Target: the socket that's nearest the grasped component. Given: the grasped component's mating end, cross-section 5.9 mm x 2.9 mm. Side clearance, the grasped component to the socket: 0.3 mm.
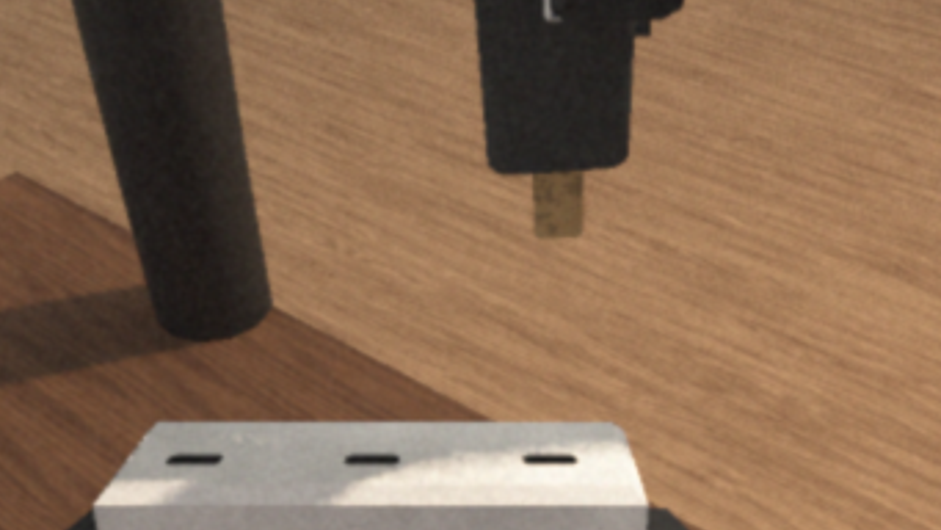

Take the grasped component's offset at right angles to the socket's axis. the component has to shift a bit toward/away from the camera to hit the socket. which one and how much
toward, 7.0 mm
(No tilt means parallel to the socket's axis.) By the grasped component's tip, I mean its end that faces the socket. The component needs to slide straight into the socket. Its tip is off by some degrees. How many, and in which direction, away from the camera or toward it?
32 degrees, away from the camera.
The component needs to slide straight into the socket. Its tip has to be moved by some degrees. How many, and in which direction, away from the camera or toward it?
32 degrees, toward the camera.
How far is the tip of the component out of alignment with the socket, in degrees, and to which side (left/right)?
2 degrees, right
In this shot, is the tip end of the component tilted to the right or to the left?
It's tilted to the right.
